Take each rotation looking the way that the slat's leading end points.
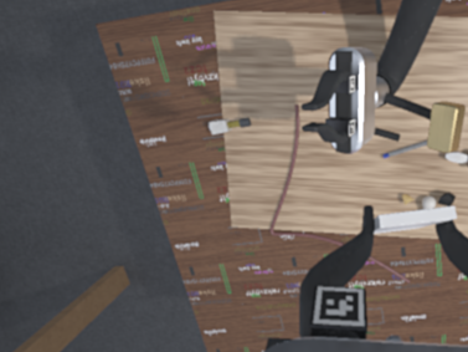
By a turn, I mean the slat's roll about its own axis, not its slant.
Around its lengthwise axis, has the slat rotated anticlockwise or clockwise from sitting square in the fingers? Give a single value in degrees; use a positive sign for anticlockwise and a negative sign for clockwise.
+10.0

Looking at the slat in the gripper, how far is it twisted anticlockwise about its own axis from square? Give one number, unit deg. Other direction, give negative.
+10.0

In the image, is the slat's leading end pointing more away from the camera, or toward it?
Away
